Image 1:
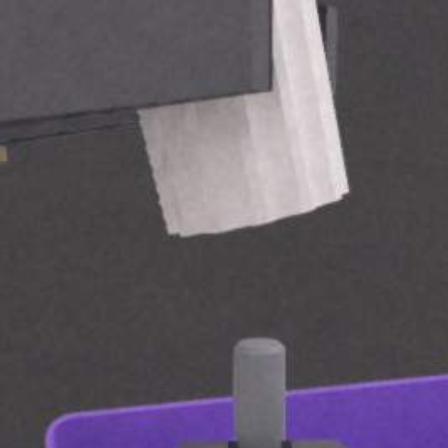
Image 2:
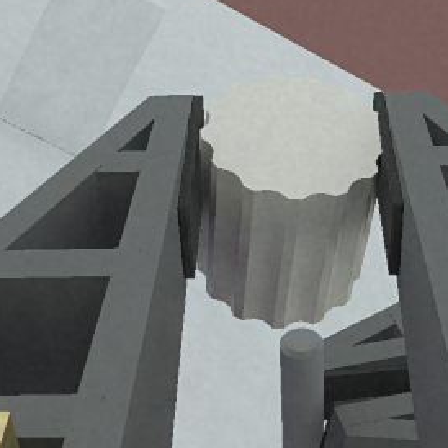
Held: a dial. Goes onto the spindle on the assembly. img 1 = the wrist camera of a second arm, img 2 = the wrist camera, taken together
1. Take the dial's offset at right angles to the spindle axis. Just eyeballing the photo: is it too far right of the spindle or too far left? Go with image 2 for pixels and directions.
It's too far left.
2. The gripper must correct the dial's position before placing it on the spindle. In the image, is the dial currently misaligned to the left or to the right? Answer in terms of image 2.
To the left
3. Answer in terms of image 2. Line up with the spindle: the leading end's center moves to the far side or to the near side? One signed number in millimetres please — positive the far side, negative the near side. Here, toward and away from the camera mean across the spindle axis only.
1
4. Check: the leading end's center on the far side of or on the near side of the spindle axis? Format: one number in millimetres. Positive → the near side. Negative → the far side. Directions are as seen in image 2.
1
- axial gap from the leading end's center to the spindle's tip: 13 mm
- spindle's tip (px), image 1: (259, 342)
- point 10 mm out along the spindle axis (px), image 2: (300, 275)
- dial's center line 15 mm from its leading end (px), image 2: (290, 165)
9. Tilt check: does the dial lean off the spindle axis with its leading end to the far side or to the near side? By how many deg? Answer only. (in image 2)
far side, 11 degrees
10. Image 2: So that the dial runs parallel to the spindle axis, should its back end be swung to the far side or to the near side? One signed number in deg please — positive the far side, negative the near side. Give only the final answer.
11
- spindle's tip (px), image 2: (301, 339)
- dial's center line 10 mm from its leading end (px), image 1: (235, 105)
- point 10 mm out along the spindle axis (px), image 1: (258, 241)
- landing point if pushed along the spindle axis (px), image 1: (258, 336)
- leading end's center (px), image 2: (278, 262)
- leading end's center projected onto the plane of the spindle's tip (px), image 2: (280, 344)
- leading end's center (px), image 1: (257, 210)
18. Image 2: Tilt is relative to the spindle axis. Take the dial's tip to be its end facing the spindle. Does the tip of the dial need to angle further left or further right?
Further right
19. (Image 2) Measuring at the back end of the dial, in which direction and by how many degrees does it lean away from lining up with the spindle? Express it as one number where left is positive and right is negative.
-6°
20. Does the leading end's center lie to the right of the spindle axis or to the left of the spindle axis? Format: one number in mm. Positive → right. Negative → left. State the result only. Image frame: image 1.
0
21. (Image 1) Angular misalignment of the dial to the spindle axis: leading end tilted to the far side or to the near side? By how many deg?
far side, 3 degrees
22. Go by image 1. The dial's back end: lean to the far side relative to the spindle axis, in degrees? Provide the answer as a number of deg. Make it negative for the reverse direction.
-3
